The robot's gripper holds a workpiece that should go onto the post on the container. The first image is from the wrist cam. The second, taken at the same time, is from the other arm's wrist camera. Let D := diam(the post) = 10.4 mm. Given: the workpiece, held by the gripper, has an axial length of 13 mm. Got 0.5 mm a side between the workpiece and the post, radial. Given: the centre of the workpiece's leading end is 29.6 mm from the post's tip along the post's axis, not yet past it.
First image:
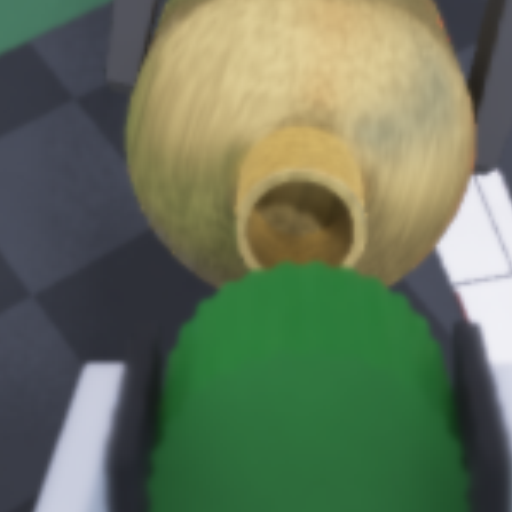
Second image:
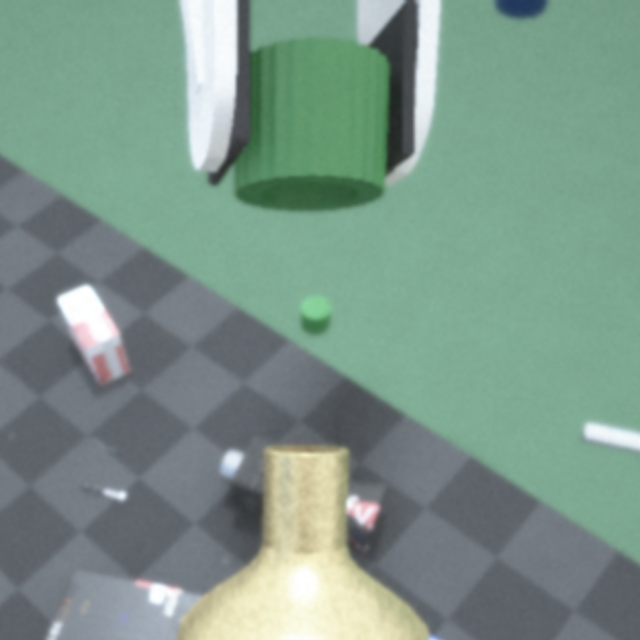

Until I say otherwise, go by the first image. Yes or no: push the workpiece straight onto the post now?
Yes. It's lined up and straight, so guide it straight on.
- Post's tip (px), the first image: [300, 231]
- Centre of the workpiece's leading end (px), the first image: [306, 394]
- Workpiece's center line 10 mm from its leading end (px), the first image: [307, 472]
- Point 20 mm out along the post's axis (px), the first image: [300, 332]
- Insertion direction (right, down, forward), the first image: [0.05, -0.25, 0.97]
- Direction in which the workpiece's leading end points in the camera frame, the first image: [0.05, -0.25, 0.97]
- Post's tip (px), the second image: [306, 449]
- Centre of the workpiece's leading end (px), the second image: [308, 195]
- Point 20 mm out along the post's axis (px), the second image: [309, 281]
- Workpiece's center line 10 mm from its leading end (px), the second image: [310, 102]
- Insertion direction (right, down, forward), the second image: [-0.01, 0.99, 0.17]
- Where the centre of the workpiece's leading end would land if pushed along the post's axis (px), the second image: [303, 449]
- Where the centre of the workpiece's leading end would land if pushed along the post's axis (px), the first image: [304, 231]
